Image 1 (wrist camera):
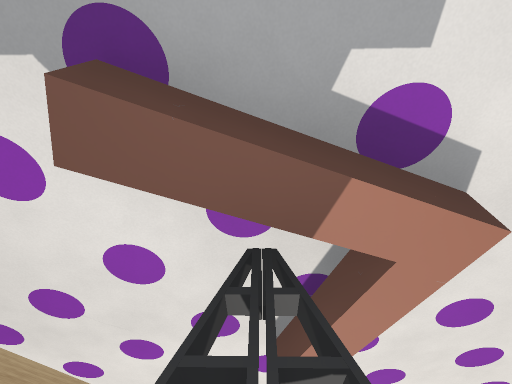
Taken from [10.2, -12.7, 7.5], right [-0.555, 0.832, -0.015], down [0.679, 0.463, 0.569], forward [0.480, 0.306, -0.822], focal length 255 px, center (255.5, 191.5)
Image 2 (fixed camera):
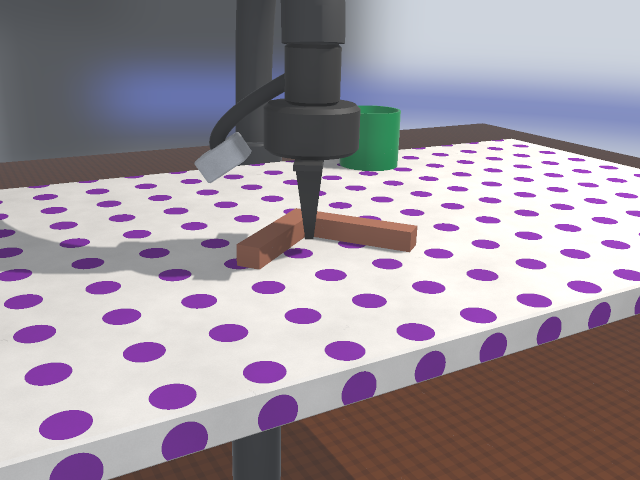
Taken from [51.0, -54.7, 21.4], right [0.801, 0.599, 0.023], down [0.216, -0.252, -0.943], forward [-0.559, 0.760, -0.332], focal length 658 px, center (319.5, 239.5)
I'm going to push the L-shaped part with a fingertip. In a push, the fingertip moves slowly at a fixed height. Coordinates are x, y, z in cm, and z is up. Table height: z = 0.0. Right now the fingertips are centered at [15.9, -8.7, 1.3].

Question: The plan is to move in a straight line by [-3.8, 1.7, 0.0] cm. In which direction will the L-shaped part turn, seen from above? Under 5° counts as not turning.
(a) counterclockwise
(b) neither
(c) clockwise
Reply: c
